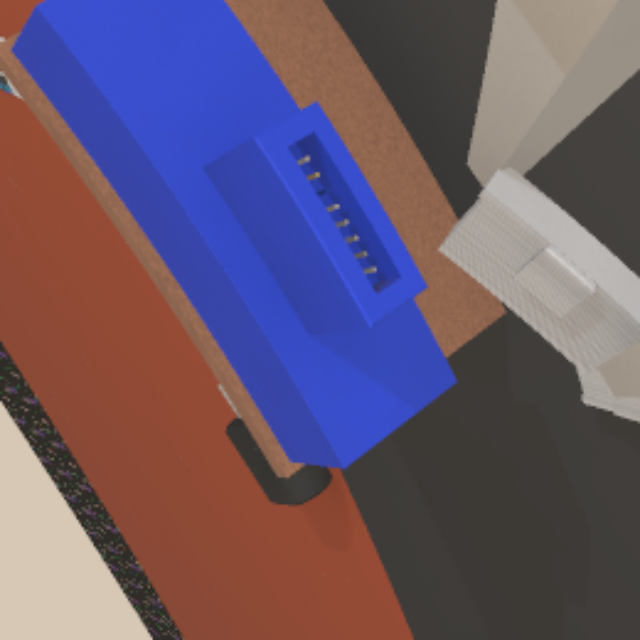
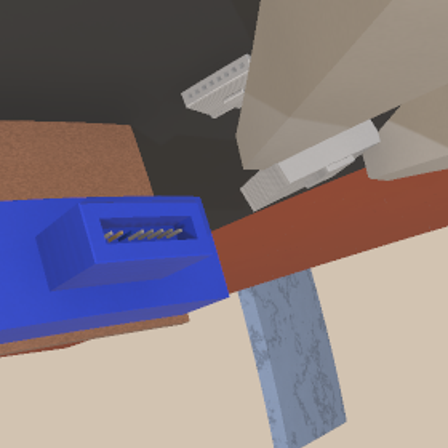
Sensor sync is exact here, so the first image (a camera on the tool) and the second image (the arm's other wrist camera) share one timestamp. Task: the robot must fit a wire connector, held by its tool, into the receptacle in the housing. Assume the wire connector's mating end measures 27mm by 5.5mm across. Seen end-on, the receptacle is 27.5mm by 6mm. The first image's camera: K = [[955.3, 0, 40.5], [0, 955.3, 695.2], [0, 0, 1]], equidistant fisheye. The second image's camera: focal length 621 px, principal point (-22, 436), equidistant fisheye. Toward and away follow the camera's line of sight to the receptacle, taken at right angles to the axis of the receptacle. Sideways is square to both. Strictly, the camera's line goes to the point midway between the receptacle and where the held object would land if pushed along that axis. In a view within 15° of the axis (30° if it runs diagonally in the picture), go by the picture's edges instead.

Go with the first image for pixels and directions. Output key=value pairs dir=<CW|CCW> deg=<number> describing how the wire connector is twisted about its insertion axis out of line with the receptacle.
dir=CCW deg=15
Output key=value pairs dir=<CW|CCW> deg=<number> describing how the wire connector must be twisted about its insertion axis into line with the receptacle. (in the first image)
dir=CW deg=15
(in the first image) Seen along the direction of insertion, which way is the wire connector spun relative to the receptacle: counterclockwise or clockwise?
It's spun counterclockwise.
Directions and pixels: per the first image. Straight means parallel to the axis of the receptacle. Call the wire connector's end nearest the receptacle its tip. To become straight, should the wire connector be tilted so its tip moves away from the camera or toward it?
It should be tilted so its tip moves toward the camera.
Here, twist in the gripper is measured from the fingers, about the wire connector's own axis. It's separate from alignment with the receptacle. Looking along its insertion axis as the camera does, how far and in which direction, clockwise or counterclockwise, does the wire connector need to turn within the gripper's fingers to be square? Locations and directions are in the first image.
It needs to turn 24° clockwise in the fingers.
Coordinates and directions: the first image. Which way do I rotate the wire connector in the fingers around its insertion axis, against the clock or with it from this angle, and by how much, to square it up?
With the clock, 24°
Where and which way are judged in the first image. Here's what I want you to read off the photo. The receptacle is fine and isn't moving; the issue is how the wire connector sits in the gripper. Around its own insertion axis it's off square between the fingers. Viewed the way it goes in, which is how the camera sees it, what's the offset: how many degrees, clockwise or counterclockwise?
24 degrees counterclockwise
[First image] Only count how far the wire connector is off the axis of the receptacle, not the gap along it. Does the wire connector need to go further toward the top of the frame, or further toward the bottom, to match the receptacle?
Further toward the top
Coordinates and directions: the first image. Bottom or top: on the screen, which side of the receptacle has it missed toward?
bottom
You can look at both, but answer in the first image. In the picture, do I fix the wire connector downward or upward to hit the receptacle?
Fix it upward in the picture.
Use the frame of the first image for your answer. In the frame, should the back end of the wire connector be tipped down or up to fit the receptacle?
down
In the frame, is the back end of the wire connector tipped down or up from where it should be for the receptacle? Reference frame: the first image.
up
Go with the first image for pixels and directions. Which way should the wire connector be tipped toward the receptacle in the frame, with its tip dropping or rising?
rising
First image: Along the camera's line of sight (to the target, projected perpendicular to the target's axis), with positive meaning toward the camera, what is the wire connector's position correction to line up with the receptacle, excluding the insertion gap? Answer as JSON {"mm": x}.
{"mm": 7}
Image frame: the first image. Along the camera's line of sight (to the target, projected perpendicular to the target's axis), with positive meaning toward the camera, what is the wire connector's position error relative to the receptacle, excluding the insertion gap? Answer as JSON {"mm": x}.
{"mm": -7}
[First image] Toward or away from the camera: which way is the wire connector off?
Away from the camera
